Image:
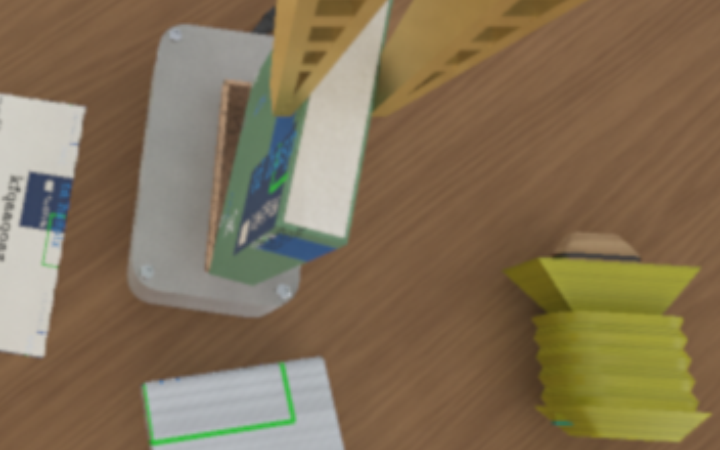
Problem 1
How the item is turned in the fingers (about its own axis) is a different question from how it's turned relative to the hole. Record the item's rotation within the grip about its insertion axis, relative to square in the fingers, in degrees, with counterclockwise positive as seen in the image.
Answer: -16°
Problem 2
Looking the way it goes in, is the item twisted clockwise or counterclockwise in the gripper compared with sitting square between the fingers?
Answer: It's twisted clockwise in the gripper.
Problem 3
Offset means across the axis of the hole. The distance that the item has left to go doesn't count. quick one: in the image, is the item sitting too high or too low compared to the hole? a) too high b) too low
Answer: b
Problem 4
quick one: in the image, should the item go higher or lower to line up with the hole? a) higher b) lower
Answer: a
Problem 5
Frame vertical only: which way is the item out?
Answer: Toward the bottom
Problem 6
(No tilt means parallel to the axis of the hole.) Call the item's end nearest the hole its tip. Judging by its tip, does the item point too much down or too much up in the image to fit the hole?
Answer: up
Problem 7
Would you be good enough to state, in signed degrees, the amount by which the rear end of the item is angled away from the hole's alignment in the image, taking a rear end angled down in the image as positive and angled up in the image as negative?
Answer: +4°
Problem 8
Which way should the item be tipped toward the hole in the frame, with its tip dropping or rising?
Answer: dropping
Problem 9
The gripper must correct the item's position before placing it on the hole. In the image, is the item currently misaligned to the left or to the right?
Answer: To the left
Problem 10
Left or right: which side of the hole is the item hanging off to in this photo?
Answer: left
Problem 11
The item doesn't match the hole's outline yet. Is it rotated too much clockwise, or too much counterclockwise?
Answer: It's rotated too much clockwise.
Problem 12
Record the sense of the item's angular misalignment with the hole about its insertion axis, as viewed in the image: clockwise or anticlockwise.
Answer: clockwise
